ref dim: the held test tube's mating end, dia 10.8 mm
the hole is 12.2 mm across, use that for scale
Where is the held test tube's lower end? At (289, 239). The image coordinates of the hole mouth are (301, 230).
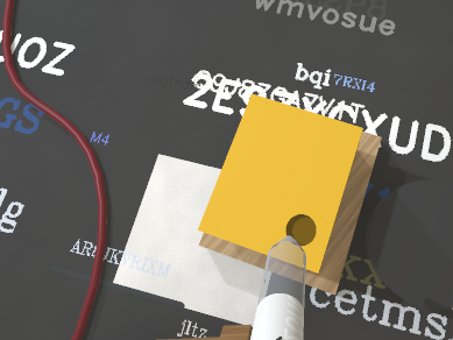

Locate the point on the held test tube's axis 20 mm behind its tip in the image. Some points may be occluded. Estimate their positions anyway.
(283, 282)

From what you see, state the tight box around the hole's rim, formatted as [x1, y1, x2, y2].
[285, 214, 316, 246]

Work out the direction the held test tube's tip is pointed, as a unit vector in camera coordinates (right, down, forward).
[0.00, -0.23, 0.97]

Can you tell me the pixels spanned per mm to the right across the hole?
2.5

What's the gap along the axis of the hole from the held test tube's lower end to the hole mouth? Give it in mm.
Hard to tell from nearly end-on: probably 38 to 56 mm. A look from the side would help.

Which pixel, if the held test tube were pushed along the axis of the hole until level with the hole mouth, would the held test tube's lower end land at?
(299, 239)

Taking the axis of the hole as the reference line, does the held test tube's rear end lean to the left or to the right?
Right

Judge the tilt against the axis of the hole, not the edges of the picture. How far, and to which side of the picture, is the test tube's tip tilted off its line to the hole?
2° to the left

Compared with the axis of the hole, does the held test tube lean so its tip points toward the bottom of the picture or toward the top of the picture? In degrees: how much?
30 degrees up

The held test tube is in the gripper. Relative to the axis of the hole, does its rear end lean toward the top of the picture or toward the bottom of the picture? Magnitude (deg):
30 degrees down

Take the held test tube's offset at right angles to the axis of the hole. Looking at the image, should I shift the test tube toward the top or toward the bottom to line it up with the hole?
Shift it toward the top of the image.

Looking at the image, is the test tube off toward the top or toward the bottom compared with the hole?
It's off toward the bottom of the image.

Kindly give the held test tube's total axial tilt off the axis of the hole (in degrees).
30
